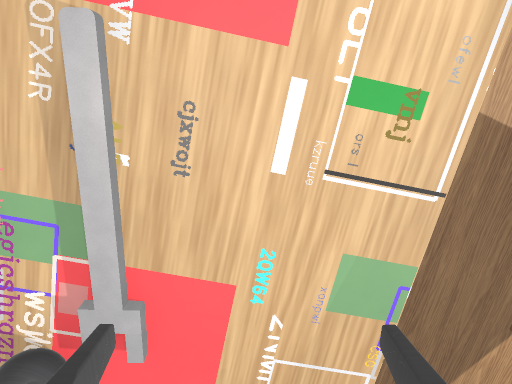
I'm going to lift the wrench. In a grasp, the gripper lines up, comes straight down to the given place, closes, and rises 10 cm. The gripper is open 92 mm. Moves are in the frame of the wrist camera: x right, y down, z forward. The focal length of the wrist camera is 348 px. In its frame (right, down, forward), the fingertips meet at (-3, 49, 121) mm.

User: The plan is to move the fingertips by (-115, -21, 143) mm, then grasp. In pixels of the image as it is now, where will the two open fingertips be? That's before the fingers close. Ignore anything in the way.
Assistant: (39, 228) and (162, 229)

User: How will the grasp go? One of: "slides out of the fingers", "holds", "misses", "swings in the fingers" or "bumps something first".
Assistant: holds

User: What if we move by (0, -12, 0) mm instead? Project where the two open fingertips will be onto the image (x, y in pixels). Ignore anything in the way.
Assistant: (115, 299) and (380, 300)

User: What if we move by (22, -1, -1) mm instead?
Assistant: (177, 333) and (445, 333)

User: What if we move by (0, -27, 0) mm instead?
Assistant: (115, 255) and (380, 257)
